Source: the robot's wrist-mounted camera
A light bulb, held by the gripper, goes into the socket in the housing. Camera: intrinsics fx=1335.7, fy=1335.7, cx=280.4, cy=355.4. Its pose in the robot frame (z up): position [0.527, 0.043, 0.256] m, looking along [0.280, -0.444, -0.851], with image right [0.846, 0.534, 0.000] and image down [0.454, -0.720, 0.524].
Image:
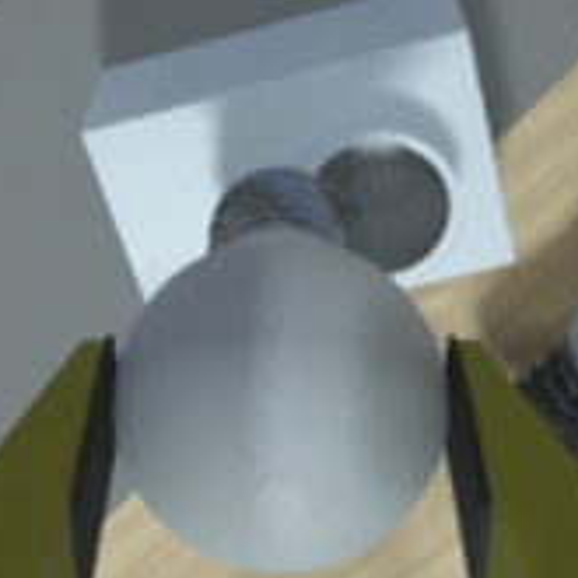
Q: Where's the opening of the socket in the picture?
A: (376, 211)

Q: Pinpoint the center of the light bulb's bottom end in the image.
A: (280, 229)

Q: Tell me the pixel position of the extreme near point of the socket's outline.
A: (372, 141)

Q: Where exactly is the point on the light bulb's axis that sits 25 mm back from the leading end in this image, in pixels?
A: (280, 299)

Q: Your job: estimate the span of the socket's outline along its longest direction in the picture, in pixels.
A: 150

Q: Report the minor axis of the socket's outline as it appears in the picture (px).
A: 134

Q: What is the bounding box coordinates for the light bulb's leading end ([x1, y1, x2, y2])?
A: [214, 168, 347, 287]

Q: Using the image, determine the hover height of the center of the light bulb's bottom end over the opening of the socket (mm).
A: 4

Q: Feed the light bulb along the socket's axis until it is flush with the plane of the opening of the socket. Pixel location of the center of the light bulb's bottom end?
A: (280, 220)

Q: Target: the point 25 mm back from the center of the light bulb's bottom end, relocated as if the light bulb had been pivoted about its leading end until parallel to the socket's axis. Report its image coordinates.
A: (280, 299)

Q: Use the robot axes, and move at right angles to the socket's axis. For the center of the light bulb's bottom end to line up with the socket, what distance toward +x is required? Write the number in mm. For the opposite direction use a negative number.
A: 13

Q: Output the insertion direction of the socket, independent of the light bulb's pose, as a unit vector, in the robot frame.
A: [0.00, 0.00, -1.00]

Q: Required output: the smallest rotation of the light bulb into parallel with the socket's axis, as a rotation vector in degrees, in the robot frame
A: [0, 0, 0]

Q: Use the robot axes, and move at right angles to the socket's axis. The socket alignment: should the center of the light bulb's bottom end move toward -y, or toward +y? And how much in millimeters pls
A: 11 mm +y

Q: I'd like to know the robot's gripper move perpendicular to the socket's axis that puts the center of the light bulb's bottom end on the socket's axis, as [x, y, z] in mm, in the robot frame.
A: [13.4, 10.6, 0.0]

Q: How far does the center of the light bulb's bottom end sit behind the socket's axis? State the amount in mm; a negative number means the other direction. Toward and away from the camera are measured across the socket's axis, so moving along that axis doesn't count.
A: 0

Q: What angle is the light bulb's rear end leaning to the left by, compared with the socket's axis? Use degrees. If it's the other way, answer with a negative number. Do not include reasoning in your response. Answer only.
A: 0

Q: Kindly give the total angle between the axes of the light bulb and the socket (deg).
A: 0
